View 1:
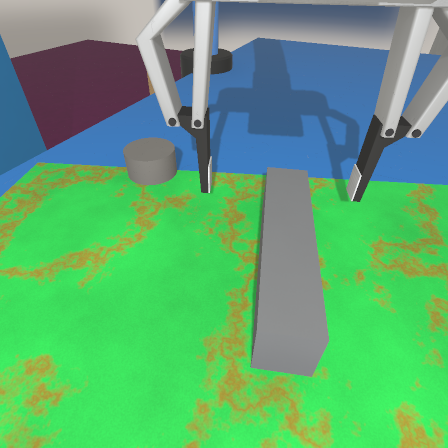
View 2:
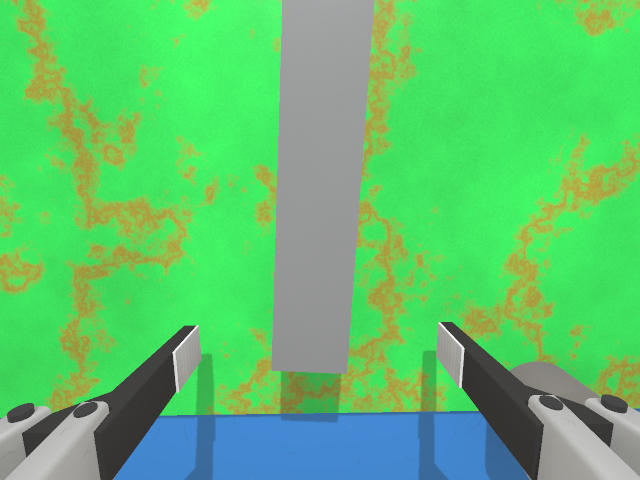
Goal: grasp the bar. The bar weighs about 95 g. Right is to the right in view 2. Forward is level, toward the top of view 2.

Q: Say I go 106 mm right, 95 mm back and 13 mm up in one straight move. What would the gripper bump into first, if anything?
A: The cylinder
